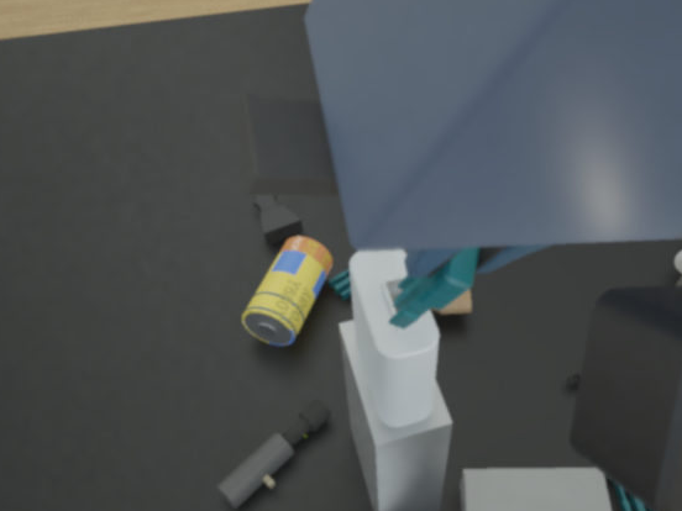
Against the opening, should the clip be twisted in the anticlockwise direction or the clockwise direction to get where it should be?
anticlockwise
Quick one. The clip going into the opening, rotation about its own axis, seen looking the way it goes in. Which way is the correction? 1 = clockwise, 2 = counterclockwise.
2
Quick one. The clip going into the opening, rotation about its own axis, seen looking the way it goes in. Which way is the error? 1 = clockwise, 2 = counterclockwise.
1
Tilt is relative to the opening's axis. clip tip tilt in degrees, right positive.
-23
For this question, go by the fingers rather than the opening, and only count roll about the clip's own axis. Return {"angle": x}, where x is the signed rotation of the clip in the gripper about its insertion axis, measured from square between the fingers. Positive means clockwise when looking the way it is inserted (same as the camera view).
{"angle": 27}
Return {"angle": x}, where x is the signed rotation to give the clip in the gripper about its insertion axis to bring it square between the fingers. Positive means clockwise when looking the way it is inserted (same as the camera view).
{"angle": -27}
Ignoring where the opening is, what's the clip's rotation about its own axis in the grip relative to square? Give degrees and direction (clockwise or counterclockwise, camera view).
27° clockwise
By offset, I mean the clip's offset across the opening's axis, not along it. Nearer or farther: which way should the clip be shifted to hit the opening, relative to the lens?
Farther
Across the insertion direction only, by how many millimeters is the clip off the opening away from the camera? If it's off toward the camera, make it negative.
-7.0 mm
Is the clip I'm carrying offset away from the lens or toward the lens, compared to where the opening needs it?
It's offset toward the lens.
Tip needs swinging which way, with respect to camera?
Toward the camera.
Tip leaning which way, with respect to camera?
Away from the camera.
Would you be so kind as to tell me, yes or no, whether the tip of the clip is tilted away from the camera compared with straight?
Yes
